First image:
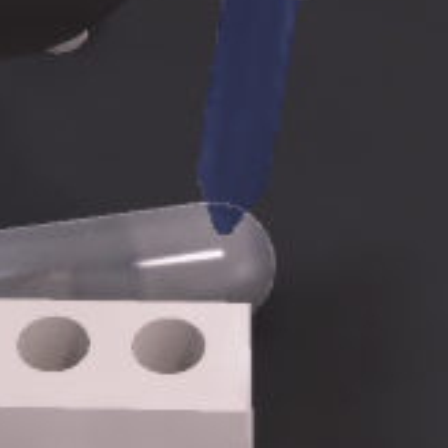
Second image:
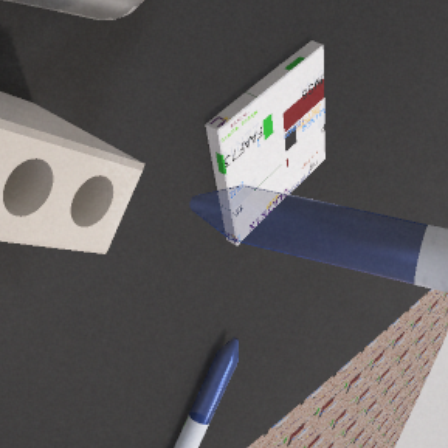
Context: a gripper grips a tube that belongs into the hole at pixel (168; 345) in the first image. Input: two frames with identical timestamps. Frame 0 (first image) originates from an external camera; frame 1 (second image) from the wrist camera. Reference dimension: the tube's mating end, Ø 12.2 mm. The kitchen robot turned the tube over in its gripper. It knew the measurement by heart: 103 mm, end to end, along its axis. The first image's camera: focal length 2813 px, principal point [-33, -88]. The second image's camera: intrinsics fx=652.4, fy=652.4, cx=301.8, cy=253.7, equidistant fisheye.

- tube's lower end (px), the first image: [222, 229]
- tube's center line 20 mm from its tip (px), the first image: [239, 129]
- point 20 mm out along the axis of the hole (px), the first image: [164, 266]
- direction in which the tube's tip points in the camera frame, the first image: [-0.10, 0.89, 0.45]
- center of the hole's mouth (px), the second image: [92, 201]
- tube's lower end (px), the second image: [193, 202]
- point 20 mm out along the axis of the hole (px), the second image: [153, 240]
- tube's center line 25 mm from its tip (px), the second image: [299, 226]
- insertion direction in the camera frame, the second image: [-0.81, -0.44, 0.39]
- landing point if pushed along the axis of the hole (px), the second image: [135, 170]
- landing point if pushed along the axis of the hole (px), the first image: [225, 304]
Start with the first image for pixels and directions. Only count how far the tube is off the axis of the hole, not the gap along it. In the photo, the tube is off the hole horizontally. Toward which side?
The right side
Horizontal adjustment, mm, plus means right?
-10 mm
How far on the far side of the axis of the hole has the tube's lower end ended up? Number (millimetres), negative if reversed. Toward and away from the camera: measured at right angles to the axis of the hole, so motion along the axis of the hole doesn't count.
9
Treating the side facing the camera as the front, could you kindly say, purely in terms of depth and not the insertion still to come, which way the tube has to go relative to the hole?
Toward the front
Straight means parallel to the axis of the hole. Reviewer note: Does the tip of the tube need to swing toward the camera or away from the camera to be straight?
The tip needs to swing 14° away from the camera.
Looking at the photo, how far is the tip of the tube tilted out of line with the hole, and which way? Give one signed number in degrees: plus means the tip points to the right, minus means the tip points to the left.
-10°
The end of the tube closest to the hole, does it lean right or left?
It leans left.
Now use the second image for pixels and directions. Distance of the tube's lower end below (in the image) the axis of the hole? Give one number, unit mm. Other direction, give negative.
-11
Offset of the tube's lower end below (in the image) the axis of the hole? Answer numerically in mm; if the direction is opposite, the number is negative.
-11
